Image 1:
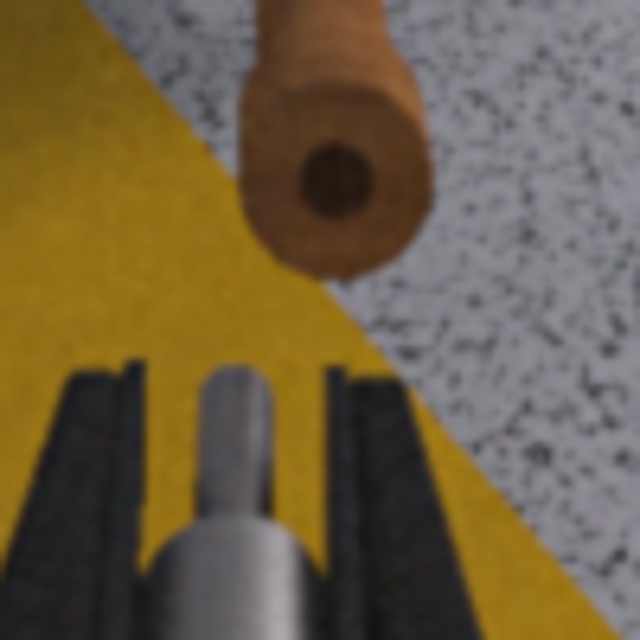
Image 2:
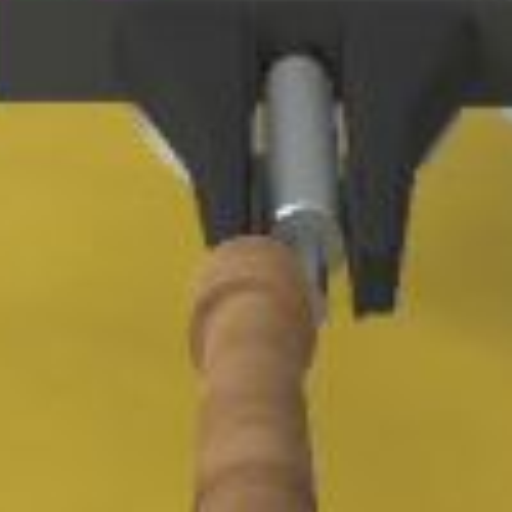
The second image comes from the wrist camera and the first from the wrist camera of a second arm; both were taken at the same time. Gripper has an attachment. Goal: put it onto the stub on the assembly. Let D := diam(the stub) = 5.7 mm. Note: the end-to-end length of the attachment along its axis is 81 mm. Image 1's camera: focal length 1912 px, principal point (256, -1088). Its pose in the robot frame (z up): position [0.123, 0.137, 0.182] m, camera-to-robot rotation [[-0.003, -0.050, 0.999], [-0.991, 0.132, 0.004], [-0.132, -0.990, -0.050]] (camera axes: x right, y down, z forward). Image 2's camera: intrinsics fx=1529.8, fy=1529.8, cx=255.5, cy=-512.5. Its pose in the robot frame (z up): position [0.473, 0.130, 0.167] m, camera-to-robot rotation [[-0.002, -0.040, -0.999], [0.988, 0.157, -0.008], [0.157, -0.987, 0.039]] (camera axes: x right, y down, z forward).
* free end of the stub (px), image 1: (235, 402)
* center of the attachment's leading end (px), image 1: (336, 181)
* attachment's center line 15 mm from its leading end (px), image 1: (326, 77)
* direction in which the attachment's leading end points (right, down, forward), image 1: [0.02, -0.05, -1.00]
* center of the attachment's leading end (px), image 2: (251, 294)
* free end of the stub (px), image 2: (308, 308)
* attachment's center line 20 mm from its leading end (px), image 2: (253, 396)
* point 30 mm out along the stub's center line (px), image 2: (315, 446)
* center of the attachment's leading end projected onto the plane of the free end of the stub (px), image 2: (252, 247)
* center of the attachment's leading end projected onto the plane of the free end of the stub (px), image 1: (343, 292)
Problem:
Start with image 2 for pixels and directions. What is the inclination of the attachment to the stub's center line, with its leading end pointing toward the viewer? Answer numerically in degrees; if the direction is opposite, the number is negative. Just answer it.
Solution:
3
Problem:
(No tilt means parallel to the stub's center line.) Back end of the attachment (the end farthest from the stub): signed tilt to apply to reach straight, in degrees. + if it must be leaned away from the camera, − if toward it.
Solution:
-3°
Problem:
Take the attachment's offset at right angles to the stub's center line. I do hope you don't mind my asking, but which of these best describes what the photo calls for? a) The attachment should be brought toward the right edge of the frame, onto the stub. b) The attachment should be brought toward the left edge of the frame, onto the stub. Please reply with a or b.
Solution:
a
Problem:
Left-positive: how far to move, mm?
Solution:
-7.6 mm
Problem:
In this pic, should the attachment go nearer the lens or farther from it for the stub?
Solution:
Farther
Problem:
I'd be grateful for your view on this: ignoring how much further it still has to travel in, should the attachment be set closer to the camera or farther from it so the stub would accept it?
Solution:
farther
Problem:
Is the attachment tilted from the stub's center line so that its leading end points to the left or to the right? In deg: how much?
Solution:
left, 1°
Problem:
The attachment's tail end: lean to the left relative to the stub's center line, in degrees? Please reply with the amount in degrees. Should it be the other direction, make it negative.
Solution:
-1
